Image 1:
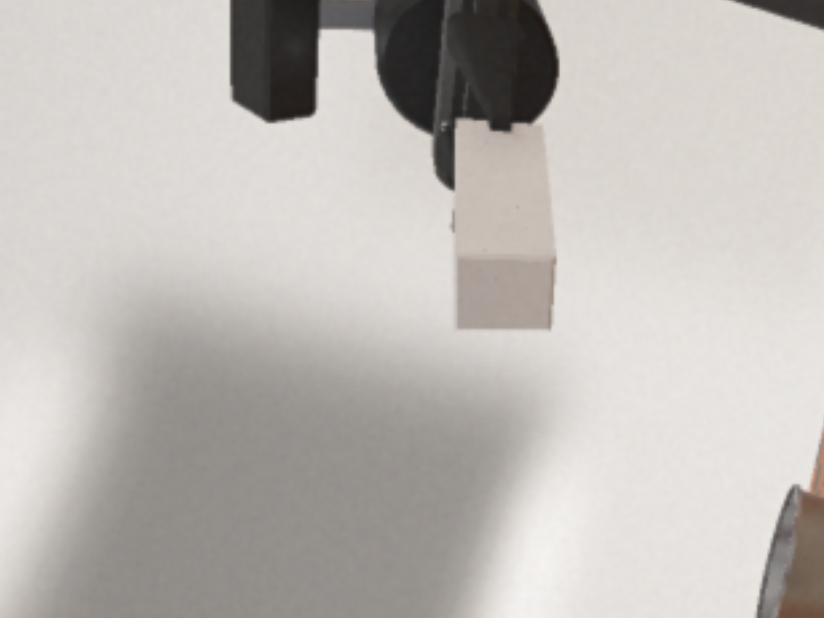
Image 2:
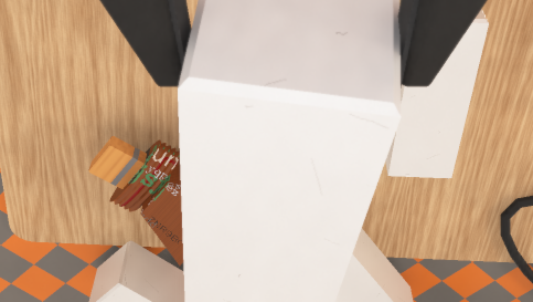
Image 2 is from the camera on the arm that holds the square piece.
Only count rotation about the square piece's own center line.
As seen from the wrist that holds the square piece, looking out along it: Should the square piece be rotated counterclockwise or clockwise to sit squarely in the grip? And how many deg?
counterclockwise, 5°
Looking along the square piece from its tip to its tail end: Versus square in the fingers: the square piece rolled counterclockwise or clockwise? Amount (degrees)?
counterclockwise, 5°
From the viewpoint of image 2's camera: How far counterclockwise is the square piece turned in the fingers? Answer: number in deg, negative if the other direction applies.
-5
